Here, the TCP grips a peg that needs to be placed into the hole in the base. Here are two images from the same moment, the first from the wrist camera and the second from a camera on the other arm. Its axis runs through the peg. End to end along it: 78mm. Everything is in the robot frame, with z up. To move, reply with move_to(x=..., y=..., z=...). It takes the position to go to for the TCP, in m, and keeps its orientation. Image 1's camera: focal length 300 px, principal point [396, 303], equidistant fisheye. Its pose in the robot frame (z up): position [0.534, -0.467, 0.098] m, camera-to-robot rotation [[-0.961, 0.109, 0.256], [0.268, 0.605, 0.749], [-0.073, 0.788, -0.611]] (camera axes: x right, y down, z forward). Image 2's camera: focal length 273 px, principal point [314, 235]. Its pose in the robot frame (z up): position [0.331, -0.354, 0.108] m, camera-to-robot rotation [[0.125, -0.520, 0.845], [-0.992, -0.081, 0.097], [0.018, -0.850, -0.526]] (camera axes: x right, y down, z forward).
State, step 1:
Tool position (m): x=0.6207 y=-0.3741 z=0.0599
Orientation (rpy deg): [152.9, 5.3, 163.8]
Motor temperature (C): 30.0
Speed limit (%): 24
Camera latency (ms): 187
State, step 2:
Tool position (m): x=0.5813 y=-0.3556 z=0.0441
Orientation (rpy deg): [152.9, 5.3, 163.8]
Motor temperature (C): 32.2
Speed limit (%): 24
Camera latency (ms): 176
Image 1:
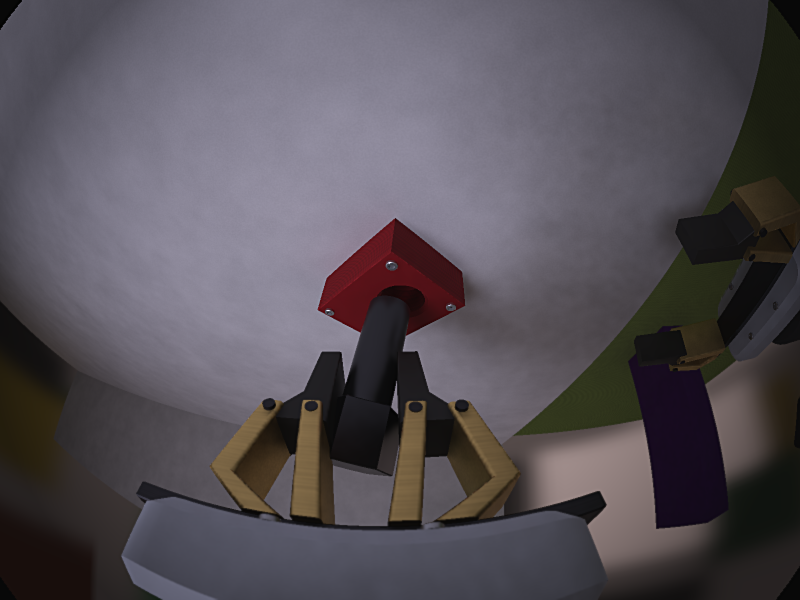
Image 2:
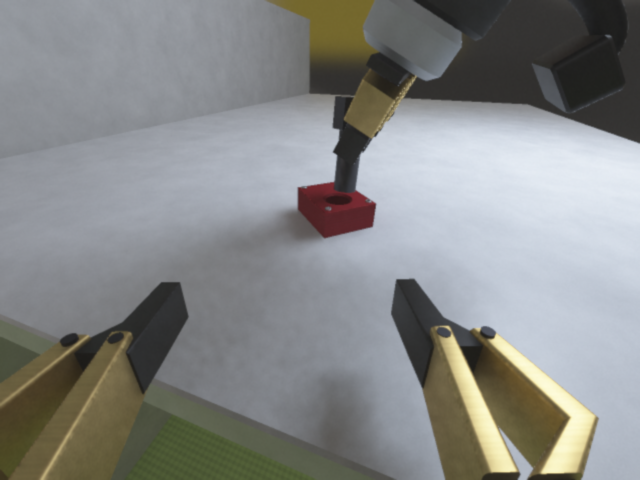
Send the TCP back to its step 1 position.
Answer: move_to(x=0.6207, y=-0.3741, z=0.0599)
